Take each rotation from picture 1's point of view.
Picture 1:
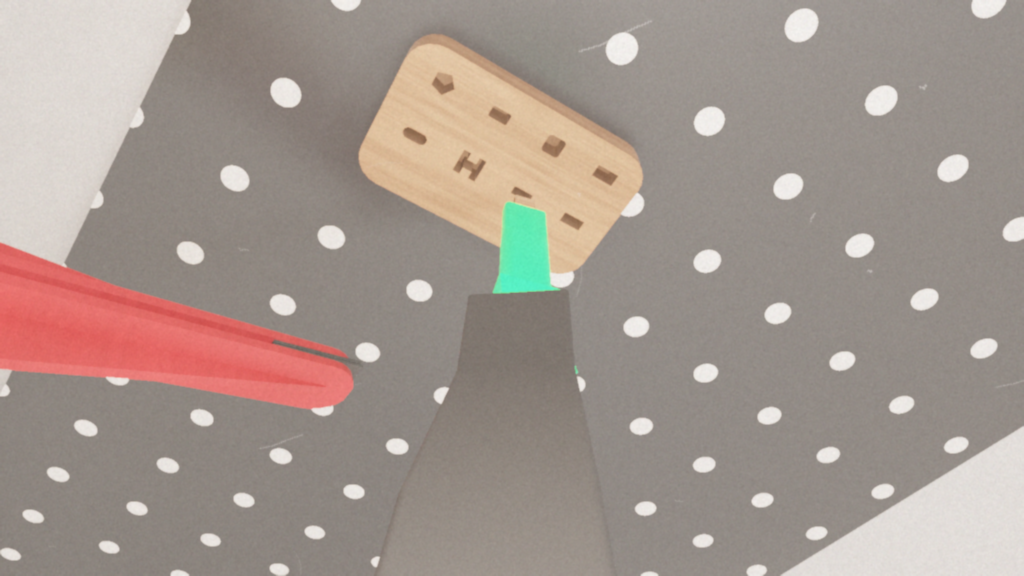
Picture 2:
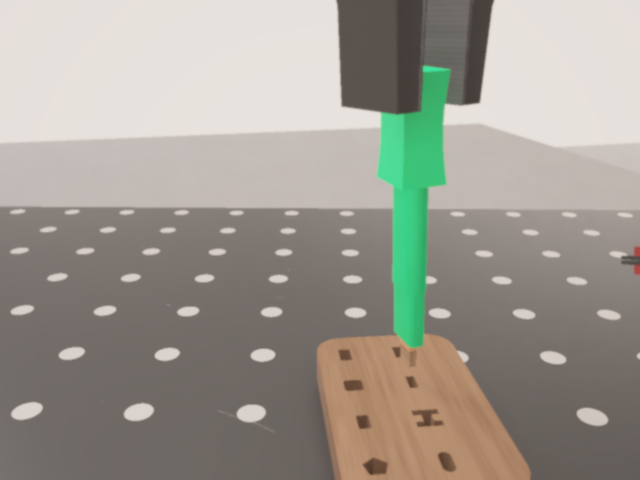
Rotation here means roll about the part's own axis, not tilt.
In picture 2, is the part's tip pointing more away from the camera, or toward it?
away
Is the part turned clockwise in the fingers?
yes
